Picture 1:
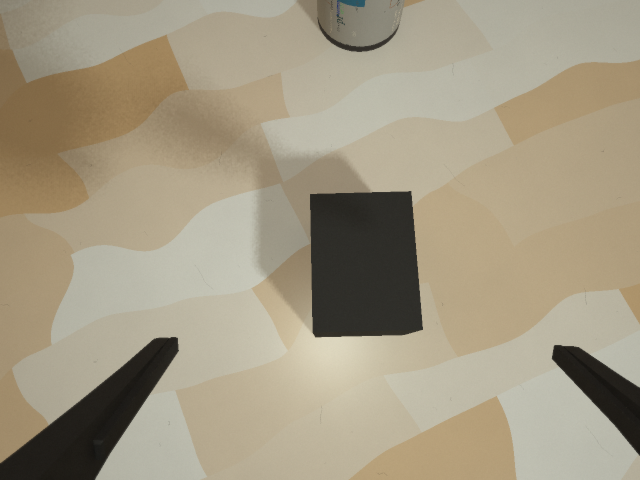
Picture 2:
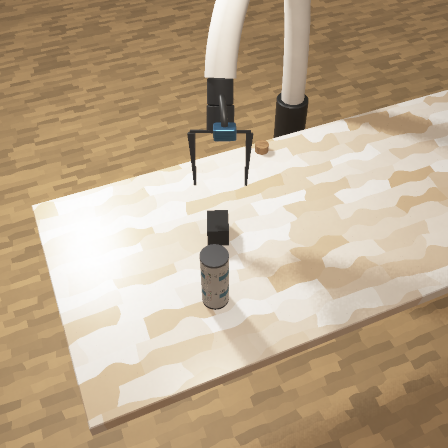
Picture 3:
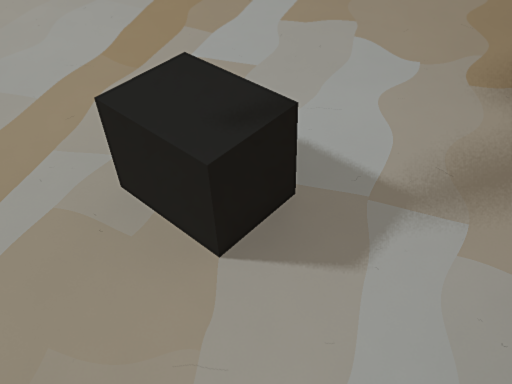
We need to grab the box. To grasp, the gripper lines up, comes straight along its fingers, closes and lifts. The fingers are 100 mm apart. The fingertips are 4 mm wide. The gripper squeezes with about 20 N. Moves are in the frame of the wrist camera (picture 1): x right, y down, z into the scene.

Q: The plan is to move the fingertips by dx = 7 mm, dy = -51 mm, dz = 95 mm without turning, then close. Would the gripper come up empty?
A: No.
